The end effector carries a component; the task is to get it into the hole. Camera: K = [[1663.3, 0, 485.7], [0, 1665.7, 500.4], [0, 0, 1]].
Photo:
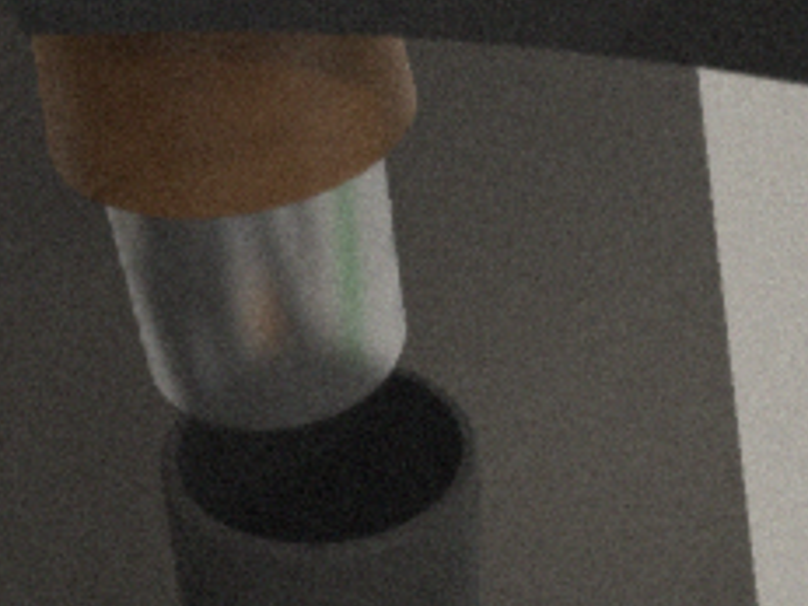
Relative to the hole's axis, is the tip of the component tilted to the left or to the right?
Right
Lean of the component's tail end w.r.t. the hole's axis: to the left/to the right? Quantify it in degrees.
Left, 4.7°
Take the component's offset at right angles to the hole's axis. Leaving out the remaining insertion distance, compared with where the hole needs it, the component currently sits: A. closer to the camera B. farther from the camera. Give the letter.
B
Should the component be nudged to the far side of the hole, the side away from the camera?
No
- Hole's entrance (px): (320, 447)
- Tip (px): (279, 350)
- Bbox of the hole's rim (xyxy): [177, 362, 463, 544]
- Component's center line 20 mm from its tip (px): (230, 100)
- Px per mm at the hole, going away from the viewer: 9.0
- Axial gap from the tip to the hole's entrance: 3.8 mm
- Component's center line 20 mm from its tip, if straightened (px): (255, 95)
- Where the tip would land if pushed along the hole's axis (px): (283, 392)
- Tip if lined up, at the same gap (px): (317, 404)
